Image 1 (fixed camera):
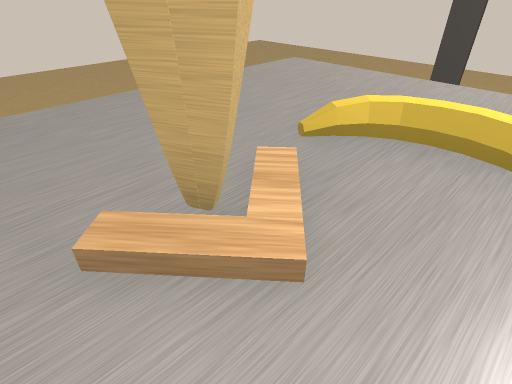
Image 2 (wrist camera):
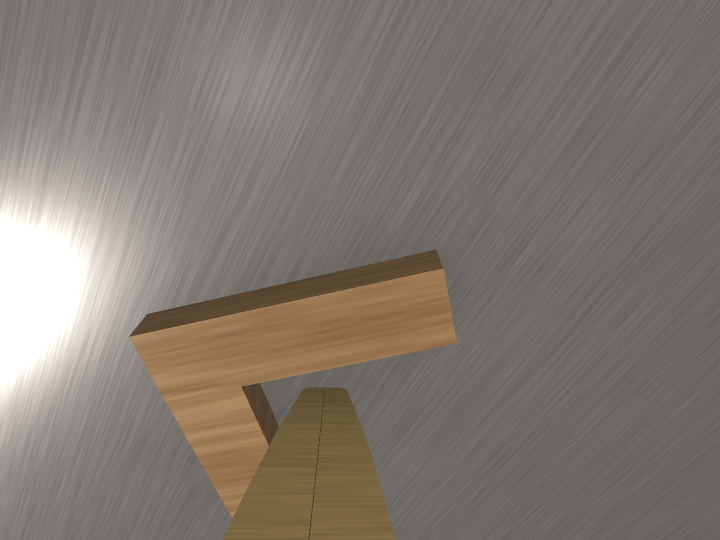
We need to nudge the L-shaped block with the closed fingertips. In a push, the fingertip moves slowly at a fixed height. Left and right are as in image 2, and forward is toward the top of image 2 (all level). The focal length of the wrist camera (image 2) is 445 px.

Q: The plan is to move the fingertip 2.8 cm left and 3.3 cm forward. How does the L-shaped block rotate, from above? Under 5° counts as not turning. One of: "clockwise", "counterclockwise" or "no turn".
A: counterclockwise

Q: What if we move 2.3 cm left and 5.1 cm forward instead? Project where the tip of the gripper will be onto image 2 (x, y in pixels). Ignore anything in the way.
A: (232, 246)

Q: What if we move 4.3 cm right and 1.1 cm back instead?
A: (457, 420)
